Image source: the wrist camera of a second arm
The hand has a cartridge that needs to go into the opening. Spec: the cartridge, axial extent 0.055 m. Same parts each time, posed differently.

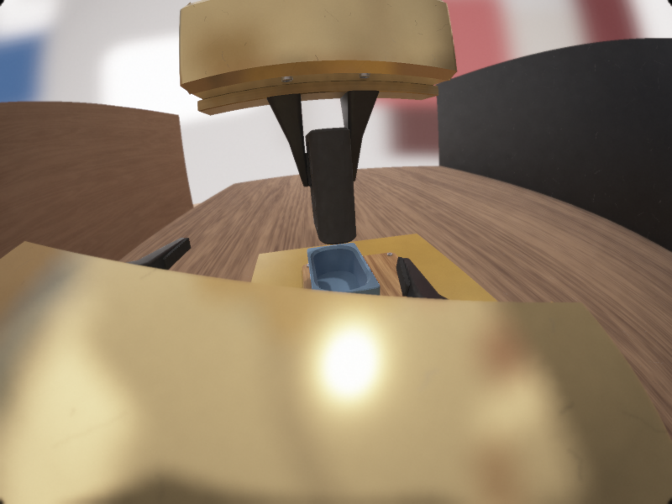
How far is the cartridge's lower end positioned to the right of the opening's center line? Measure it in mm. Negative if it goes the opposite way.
-0.8

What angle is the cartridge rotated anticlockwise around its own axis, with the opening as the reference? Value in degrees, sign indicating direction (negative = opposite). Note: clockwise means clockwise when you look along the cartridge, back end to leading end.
1
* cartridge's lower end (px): [333, 230]
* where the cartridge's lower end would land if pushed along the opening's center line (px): [335, 256]

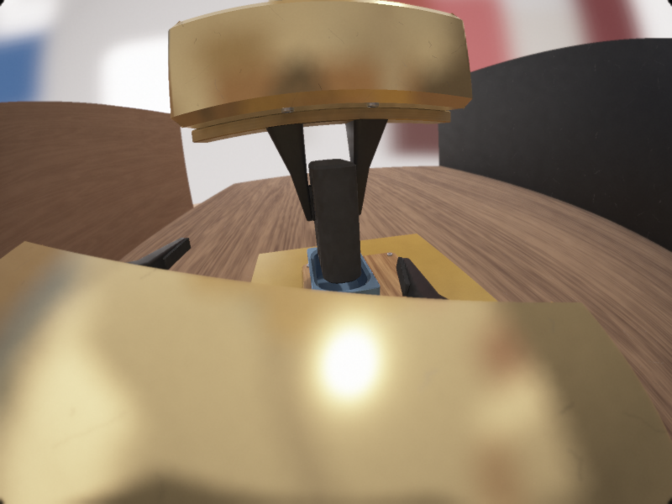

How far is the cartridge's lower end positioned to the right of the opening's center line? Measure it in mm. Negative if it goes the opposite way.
0.0

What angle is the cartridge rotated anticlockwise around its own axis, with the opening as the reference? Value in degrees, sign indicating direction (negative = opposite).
0
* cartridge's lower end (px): [337, 263]
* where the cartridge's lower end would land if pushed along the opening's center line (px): [337, 264]

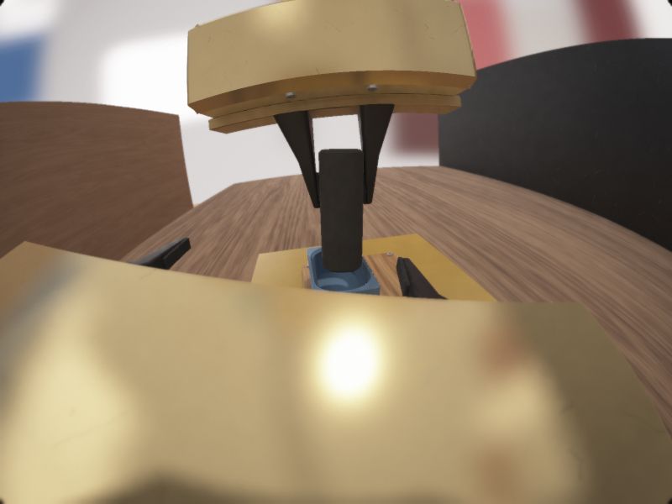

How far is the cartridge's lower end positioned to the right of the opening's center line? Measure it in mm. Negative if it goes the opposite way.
2.8

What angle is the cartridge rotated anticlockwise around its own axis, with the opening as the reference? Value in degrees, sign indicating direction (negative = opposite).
-10
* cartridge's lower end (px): [342, 253]
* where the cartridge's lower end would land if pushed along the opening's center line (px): [342, 264]

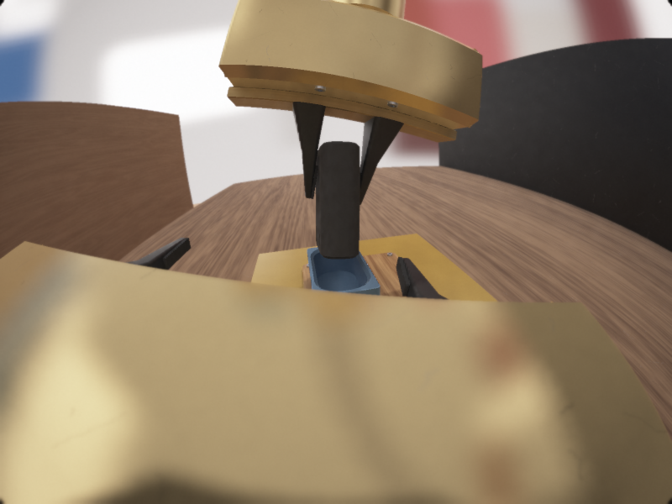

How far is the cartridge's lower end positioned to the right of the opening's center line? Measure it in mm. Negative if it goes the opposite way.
-0.6

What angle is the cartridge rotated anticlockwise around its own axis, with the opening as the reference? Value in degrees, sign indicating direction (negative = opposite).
0
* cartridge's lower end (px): [335, 249]
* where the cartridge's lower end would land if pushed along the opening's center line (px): [336, 261]
